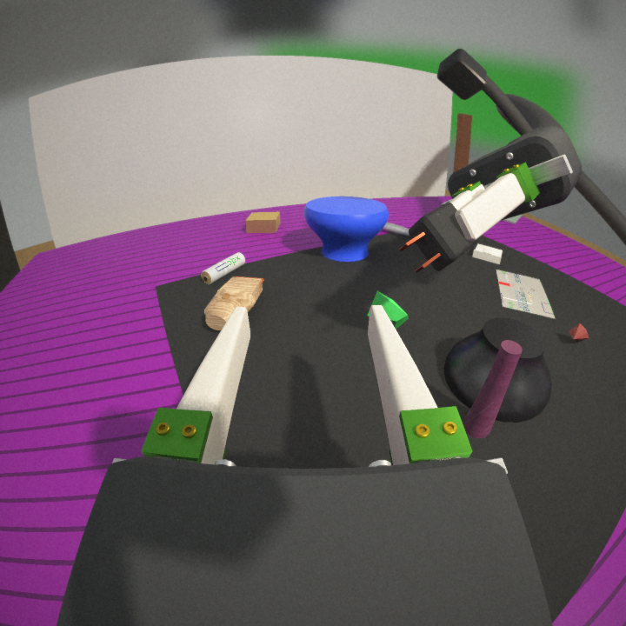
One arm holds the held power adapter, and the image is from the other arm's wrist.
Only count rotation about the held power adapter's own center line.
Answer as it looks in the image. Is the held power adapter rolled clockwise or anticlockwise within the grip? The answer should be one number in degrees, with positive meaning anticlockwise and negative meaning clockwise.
16

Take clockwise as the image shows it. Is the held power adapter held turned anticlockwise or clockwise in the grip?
Anticlockwise

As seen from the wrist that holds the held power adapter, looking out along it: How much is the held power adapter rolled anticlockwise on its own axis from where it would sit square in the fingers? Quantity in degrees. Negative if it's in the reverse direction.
-16

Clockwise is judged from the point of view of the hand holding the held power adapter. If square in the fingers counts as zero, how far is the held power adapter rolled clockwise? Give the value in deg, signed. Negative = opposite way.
16

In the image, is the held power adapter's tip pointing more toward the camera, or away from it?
Toward
